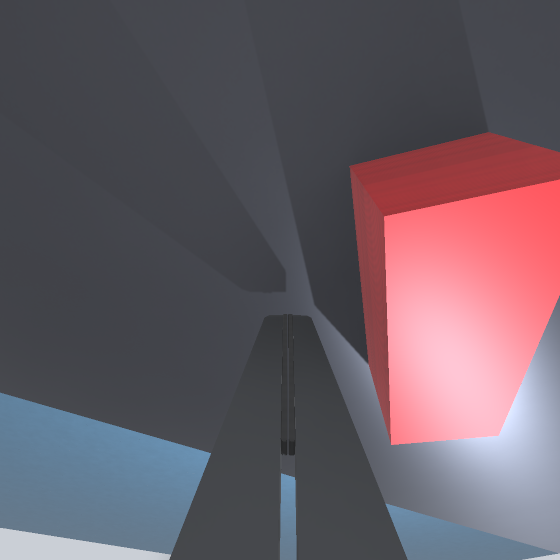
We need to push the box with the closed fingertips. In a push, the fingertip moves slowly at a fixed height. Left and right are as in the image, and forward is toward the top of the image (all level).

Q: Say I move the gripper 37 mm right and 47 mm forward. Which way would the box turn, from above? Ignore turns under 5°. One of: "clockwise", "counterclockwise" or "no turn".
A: clockwise

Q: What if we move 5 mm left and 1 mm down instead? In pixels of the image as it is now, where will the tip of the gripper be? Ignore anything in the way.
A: (272, 318)

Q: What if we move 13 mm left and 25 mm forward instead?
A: (242, 257)

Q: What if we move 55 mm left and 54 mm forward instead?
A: (41, 138)

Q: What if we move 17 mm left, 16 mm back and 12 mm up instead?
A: (234, 382)

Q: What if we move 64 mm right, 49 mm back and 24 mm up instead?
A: (463, 471)
